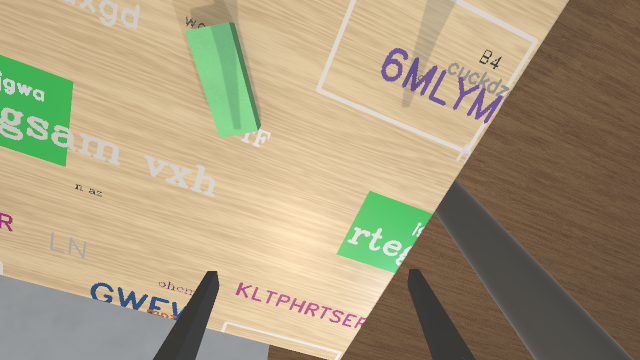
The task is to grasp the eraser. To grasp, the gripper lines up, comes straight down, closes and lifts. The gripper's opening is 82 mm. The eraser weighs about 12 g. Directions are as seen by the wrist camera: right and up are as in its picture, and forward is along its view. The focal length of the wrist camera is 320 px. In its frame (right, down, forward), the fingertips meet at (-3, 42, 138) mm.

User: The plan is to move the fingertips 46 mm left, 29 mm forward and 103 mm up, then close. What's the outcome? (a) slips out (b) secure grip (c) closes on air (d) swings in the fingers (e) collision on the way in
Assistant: b
